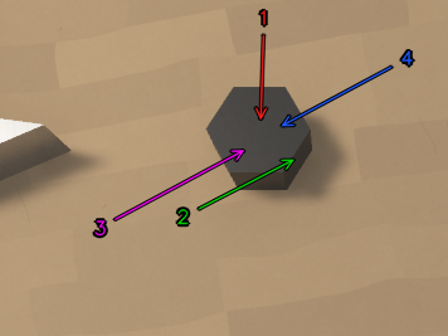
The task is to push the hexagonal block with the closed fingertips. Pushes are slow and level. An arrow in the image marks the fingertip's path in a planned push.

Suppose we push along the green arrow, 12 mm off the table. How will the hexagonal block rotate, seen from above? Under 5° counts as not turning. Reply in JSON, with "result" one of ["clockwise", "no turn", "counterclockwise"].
{"result": "counterclockwise"}
